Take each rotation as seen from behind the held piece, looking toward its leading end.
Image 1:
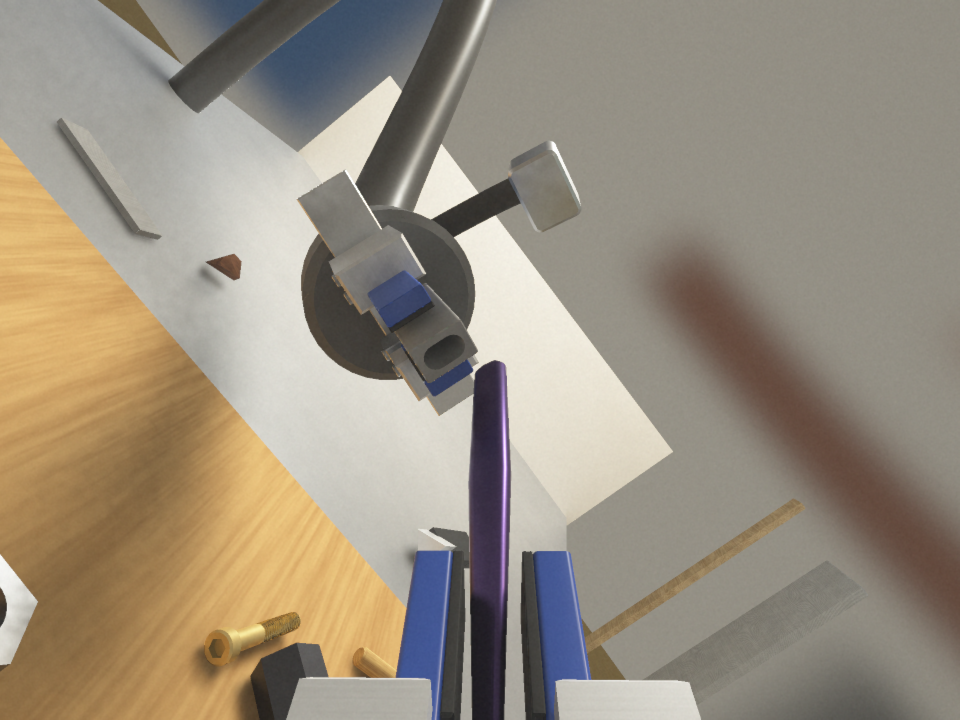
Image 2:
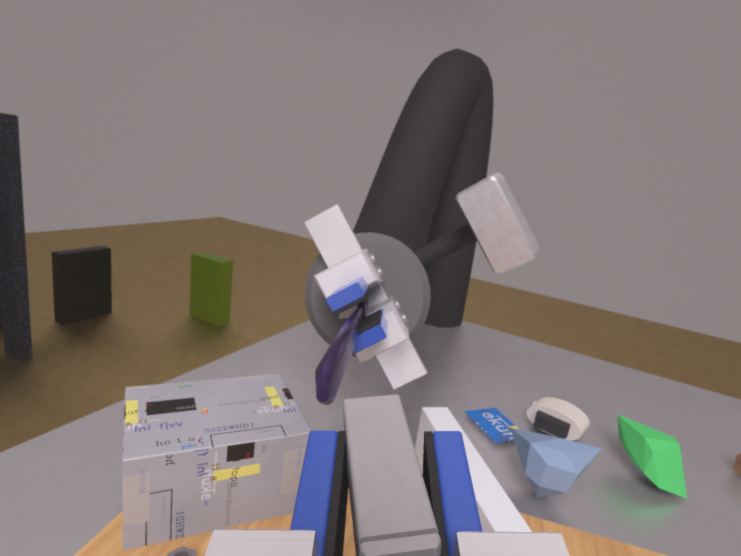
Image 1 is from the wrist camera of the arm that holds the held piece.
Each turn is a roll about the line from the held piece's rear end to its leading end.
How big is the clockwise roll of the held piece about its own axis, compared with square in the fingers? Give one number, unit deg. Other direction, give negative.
-27

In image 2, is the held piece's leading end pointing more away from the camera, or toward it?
Toward

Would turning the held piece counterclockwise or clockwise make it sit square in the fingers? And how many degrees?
Clockwise, 27 degrees

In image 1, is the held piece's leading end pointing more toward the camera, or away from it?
Away
